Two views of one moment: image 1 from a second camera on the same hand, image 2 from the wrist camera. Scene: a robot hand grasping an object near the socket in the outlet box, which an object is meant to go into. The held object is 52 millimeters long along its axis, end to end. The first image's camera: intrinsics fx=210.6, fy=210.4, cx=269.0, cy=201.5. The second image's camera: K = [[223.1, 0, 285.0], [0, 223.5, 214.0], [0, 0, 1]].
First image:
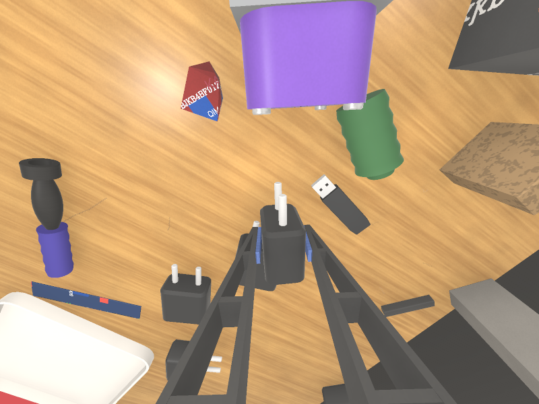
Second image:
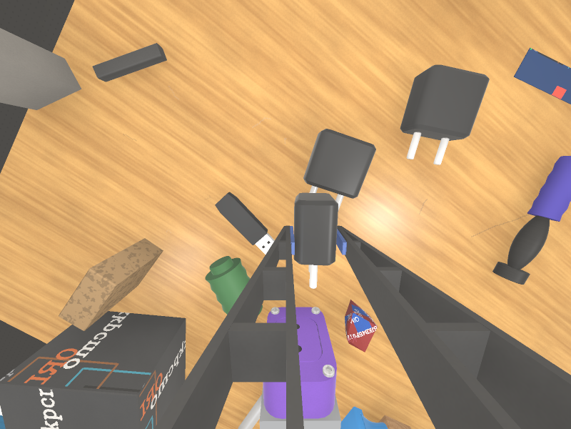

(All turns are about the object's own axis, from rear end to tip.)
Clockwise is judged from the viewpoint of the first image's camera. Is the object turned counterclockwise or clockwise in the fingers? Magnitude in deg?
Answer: counterclockwise, 5 degrees
